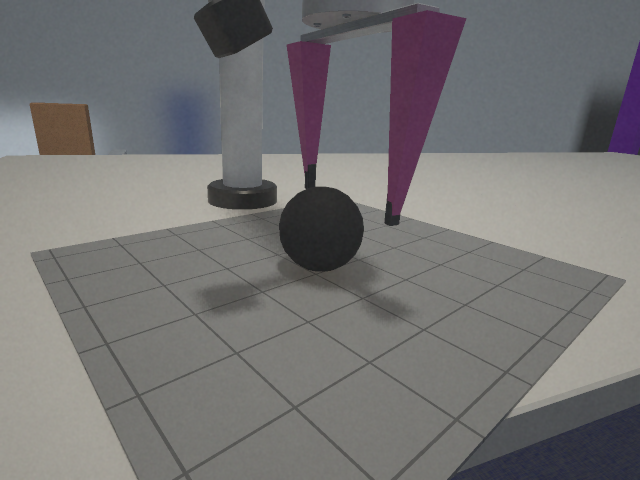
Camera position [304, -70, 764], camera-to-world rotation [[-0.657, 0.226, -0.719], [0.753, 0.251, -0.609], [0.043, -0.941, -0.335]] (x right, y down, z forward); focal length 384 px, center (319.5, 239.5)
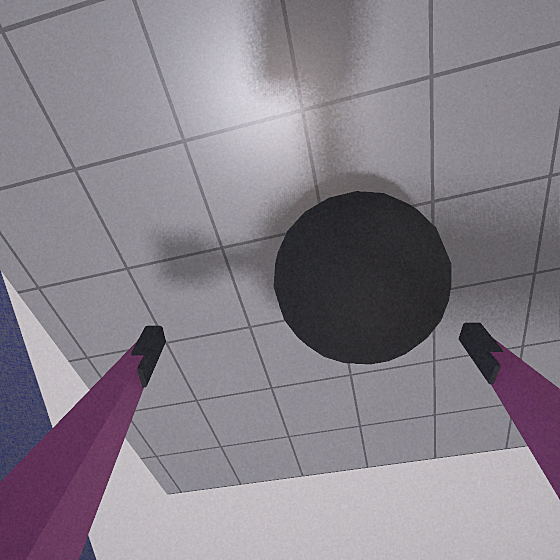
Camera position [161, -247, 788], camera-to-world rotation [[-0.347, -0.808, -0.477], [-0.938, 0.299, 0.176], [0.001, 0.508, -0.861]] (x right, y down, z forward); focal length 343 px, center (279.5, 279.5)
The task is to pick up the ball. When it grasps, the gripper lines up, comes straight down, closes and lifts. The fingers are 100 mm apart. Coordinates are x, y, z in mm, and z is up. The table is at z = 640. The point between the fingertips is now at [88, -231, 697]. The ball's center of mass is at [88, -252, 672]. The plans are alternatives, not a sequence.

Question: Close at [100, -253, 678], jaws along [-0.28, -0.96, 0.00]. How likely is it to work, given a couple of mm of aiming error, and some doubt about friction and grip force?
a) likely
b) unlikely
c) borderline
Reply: c

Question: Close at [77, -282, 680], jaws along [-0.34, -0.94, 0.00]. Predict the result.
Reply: A finger hits the ball on the way in.

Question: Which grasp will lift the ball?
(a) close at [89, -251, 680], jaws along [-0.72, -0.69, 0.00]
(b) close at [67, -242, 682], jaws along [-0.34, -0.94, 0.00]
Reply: (a)

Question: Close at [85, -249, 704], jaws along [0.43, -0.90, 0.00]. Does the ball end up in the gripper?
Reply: No.

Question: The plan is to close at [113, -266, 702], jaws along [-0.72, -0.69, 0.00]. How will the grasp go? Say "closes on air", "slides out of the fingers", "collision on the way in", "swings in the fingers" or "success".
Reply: closes on air

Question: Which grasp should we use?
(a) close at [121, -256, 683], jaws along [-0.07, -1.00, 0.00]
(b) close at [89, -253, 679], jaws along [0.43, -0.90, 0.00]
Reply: (b)

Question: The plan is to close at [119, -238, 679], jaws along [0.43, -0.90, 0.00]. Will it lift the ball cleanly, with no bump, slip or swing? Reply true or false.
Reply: false

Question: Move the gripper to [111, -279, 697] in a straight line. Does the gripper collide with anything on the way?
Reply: No
